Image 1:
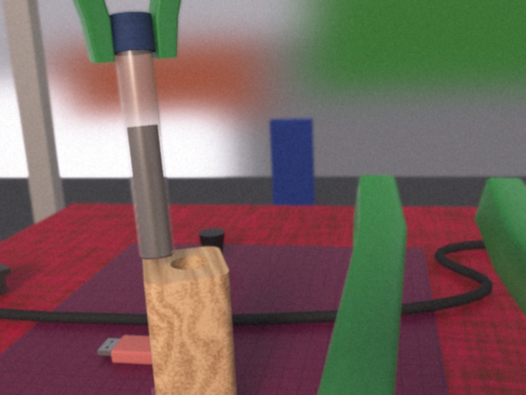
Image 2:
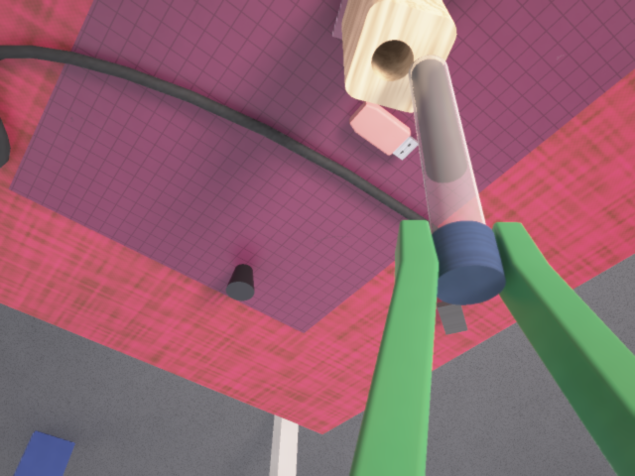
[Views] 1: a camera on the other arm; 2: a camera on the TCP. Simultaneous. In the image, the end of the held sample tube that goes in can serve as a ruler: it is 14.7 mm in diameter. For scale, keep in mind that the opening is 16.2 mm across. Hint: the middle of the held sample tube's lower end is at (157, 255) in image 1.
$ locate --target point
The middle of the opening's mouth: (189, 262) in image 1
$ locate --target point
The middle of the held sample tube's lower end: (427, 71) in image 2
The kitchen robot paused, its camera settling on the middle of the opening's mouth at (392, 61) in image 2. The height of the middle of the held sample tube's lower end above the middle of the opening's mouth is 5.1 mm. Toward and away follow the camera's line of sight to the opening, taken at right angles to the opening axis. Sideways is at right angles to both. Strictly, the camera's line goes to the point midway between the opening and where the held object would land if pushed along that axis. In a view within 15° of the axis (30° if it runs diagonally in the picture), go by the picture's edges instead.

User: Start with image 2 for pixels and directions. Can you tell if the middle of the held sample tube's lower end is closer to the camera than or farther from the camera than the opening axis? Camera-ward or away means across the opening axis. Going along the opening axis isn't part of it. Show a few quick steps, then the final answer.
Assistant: Image 2: leading end at (427, 71), opening at (392, 61)
Image 1: leading end at (157, 255), opening at (189, 262)
Let g be the gap along the axis, d the offset away from image 2's camera, and s the offset to the right in image 2
s ≈ 11.3 mm
In image 2 it looks 7.3 mm out along the axis: 0.4 g + 0.92 d - 0.06 s = 7.3
In image 1 it looks 3.9 mm out along the axis: 0.94 g + 0.26 d - 0.23 s = 3.9
Solving: g = 5.1 mm, d = 6.4 mm
Answer: farther
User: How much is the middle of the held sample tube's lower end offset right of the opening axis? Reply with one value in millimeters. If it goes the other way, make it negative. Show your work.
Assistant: Leading end at (427, 71), opening at (392, 61)
Gap along the axis ≈ 5.1 mm
Pushed straight in, it lands at (425, 65)
Its miss has a component of 30.6 px right
Scale that way ≈ 2.72 px/mm
Offset = 30.6 / 2.72 = 11.2 mm
Answer: 11.2
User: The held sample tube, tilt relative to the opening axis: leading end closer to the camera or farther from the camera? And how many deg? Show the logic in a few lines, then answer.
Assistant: If it were straight, the held sample tube would be seen about 26° from end-on
It's seen about 33° from end-on
Its tail end leans 33 - 26 = 7° farther from the camera, so its leading end points closer to the camera
Answer: closer, 7°
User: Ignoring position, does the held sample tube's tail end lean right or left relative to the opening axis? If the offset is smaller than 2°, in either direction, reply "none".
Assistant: left
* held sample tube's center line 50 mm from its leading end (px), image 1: (143, 135)
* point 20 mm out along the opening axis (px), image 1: (185, 217)
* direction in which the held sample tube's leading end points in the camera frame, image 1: [0.10, 0.99, 0.12]
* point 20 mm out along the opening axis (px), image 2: (397, 84)
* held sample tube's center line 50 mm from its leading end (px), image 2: (444, 159)
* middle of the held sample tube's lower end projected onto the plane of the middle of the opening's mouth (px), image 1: (158, 267)
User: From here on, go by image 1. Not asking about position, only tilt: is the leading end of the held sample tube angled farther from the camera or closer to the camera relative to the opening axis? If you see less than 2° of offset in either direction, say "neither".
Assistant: closer
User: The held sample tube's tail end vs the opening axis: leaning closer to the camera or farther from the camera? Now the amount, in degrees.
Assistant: farther, 8°
